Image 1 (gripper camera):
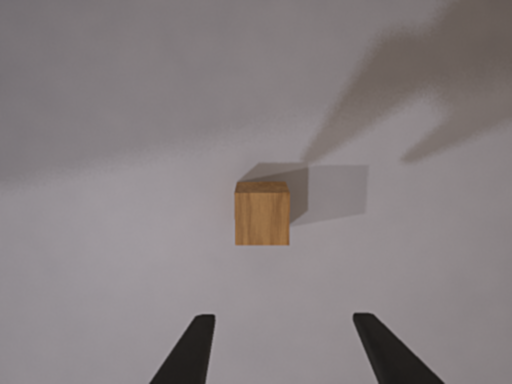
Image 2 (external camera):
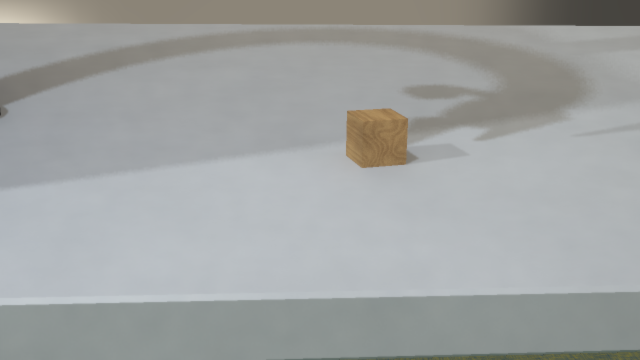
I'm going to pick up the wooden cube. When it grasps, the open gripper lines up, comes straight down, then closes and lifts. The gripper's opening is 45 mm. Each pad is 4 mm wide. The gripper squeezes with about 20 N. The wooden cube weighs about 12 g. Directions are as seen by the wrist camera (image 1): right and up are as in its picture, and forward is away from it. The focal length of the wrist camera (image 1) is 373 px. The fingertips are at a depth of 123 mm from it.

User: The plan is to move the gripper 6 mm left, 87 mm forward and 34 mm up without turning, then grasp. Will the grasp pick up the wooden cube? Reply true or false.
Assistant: true
